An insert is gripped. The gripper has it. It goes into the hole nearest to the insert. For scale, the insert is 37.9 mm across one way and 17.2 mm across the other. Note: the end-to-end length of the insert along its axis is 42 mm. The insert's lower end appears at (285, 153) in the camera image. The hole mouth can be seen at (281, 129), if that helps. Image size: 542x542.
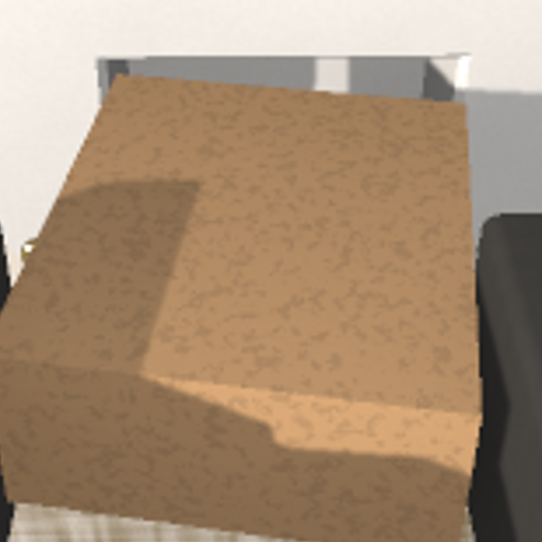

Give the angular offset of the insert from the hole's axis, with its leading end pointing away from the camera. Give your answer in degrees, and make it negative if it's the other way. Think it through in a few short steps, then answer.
If it were straight, the insert would be seen about 39° from end-on
It's seen about 36° from end-on
Its tail end leans 39 - 36 = 3° toward the camera, so its leading end points away from the camera
=> 3
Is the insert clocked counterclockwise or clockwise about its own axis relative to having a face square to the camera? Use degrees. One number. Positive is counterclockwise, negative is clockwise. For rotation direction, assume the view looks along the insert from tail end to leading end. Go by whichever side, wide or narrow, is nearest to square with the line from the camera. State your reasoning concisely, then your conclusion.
Across its leading end, its midline runs from (120, 138) to (457, 169)
Square to the camera, that would run from (121, 119) to (453, 187)
So it's rolled about 8° counterclockwise
=> 8
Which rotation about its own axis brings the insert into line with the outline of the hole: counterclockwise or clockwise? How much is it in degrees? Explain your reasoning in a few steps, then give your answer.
Across its leading end, its midline runs from (120, 138) to (457, 169)
Matched to the hole, that would run from (121, 139) to (457, 168)
So it's rolled about 0°
=> 0°
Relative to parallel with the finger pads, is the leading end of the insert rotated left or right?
Right
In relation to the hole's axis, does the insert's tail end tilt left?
Yes
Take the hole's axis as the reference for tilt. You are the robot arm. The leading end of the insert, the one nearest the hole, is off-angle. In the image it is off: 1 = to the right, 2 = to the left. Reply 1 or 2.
1
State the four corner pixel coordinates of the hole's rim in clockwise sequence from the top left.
(105, 64), (460, 62), (443, 190), (117, 191)
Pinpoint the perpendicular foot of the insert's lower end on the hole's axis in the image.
(282, 154)
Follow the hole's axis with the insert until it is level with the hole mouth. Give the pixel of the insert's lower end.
(284, 129)
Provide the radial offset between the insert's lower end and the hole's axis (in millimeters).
0.4
